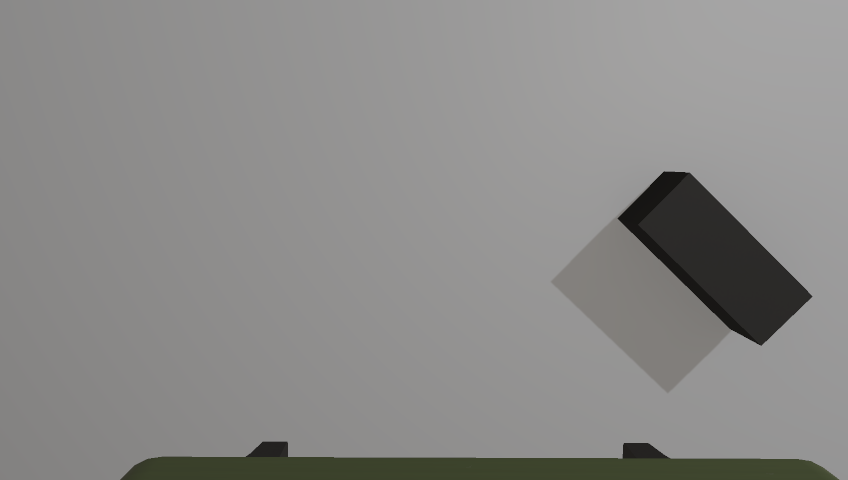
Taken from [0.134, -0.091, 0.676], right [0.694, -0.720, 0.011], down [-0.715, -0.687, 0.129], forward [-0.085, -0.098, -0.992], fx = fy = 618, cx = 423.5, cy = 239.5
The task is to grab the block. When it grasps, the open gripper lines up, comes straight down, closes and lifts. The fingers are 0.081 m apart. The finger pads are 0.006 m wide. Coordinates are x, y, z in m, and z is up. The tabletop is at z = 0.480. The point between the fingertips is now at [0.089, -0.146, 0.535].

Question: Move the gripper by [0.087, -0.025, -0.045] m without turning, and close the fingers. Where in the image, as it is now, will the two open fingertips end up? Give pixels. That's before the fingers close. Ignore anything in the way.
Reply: [571, 241] and [834, 243]

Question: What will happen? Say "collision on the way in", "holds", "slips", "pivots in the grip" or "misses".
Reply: holds
